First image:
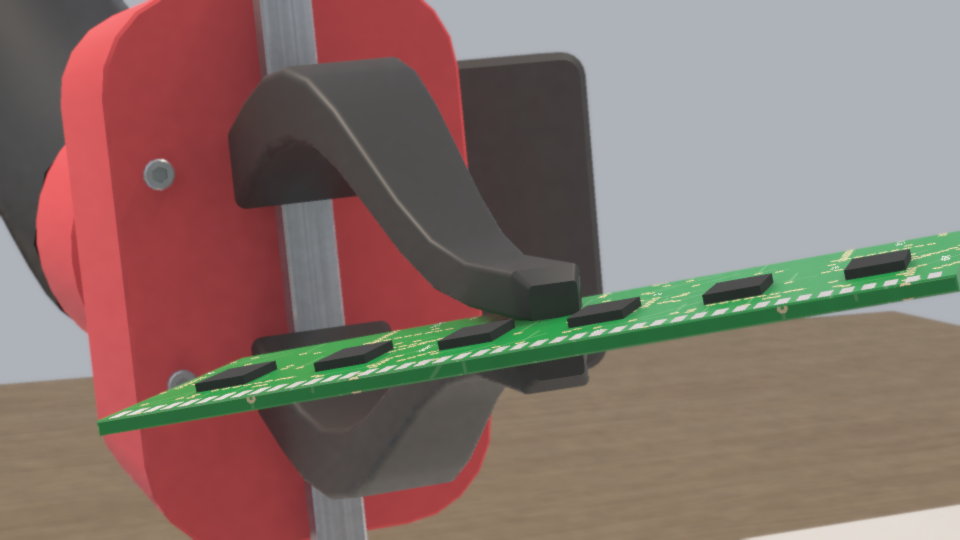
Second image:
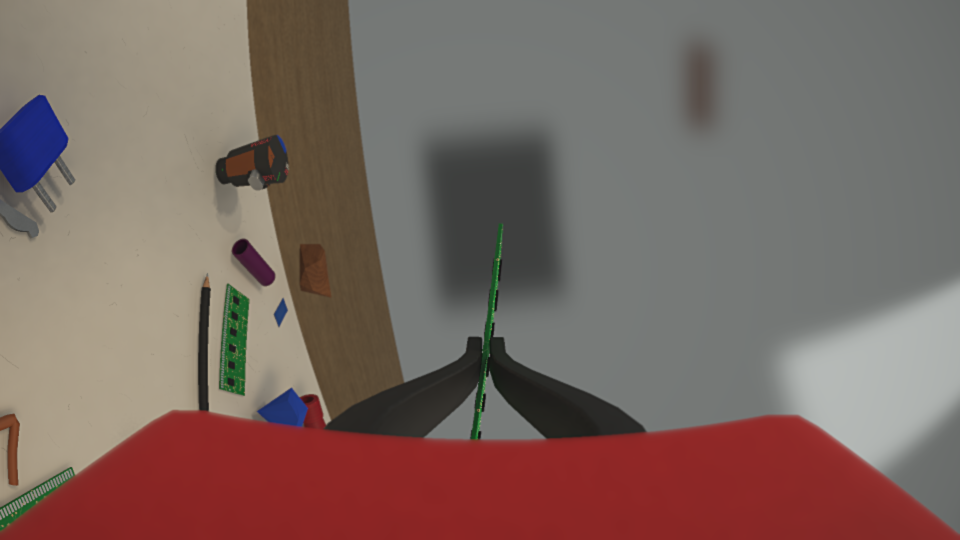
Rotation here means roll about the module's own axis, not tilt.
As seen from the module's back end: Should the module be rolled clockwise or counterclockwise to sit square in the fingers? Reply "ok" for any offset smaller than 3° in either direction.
Counterclockwise
